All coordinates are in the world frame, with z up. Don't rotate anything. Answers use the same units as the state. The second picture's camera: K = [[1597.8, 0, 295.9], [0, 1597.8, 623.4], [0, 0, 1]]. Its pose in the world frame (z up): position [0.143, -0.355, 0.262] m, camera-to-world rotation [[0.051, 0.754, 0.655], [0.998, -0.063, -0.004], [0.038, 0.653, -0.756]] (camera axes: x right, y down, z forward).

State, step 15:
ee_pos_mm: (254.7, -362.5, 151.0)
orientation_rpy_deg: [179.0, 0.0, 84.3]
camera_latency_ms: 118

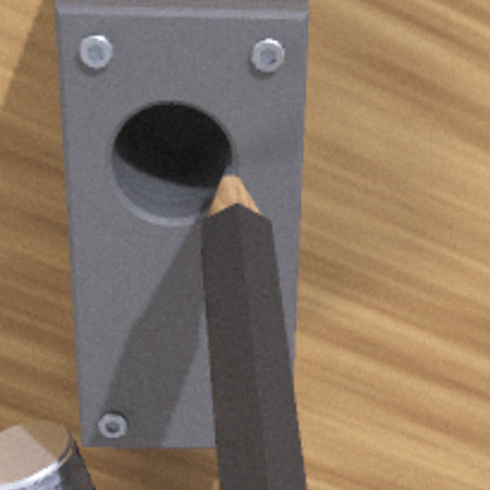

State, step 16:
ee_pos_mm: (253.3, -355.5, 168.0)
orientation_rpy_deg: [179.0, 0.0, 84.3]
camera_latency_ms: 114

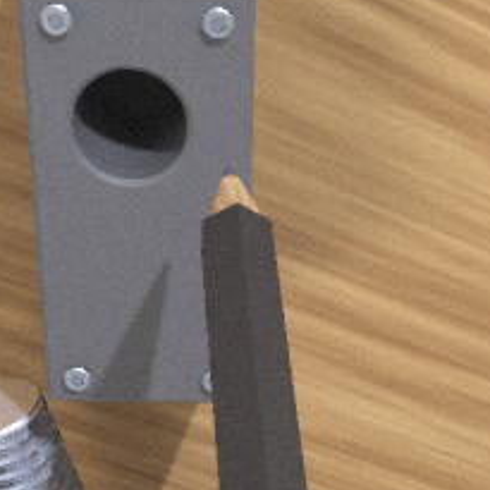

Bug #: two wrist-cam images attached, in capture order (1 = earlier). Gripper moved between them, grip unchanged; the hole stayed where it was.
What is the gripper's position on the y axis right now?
-355.5 mm
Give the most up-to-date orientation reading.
[179.0, 0.0, 84.3]
